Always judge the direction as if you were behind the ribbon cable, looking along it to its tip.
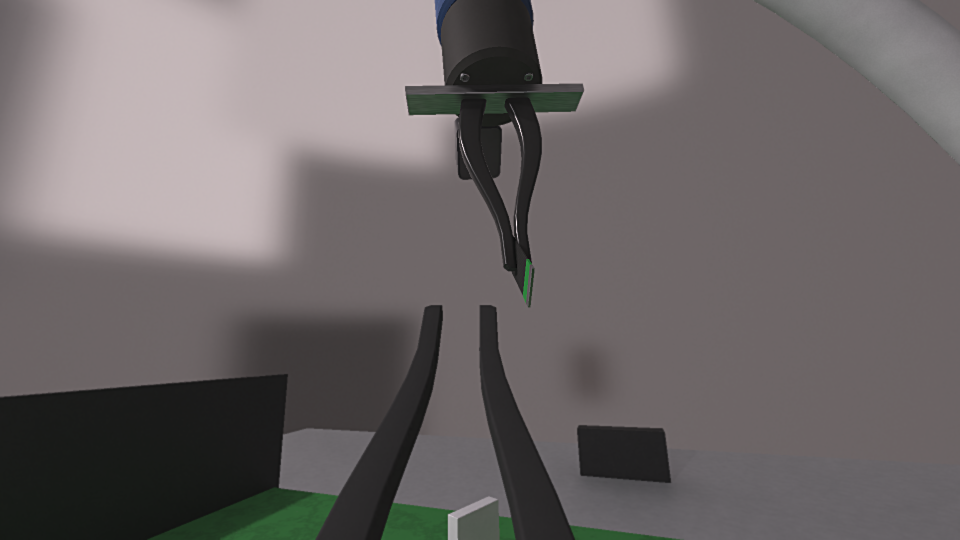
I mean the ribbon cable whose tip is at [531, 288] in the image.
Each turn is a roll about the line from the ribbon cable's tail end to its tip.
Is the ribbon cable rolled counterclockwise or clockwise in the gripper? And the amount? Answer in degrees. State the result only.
4° counterclockwise
